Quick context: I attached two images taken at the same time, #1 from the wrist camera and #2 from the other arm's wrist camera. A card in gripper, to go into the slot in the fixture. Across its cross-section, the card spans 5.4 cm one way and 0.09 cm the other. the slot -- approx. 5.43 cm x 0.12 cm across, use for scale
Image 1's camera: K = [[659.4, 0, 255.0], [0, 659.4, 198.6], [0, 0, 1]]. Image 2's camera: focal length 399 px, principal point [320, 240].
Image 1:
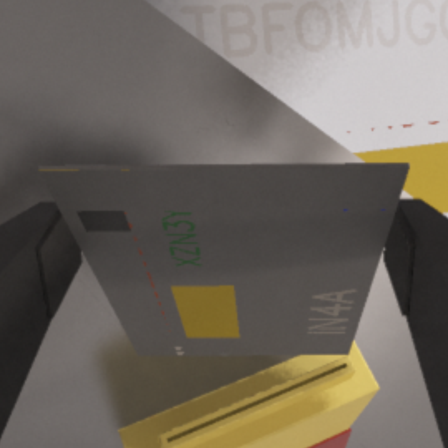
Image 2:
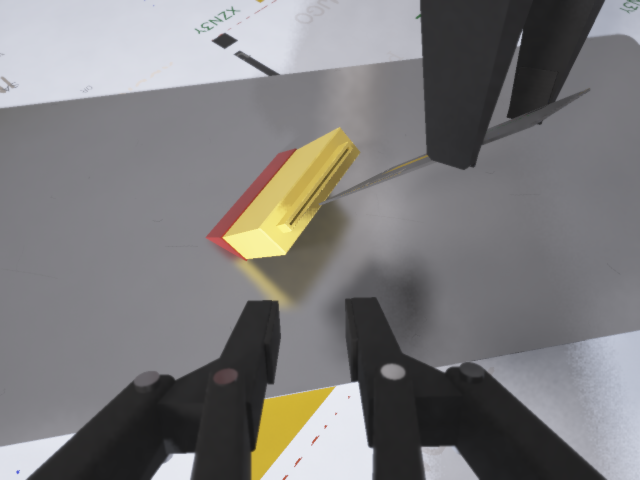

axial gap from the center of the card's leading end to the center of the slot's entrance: 18.2 mm

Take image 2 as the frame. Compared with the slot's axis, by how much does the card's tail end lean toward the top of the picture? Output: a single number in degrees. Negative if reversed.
2.7

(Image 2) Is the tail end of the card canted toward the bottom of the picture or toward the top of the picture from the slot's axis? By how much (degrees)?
2.7 degrees up
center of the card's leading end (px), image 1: [243, 354]
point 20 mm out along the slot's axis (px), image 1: [268, 377]
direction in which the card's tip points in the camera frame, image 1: [0.02, 0.52, 0.85]
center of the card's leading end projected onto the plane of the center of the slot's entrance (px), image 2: [335, 191]
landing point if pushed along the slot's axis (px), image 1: [238, 377]

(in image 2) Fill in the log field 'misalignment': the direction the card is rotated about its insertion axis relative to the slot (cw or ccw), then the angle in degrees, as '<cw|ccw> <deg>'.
cw 24.0
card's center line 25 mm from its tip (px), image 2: [401, 168]
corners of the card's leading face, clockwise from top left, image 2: [320, 202], [391, 167], [391, 169], [321, 204]

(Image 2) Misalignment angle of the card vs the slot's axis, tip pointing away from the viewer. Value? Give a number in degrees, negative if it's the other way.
-5.7

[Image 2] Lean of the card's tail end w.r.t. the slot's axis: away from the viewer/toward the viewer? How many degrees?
5.7 degrees away
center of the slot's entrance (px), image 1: [261, 401]
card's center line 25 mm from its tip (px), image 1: [239, 318]

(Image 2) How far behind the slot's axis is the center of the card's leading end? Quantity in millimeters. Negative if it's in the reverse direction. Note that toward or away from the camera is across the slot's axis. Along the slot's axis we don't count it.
6.8
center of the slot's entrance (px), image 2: [321, 183]
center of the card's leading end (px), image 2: [359, 184]
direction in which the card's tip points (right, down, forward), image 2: [-0.61, 0.16, 0.77]
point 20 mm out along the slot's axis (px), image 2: [346, 174]
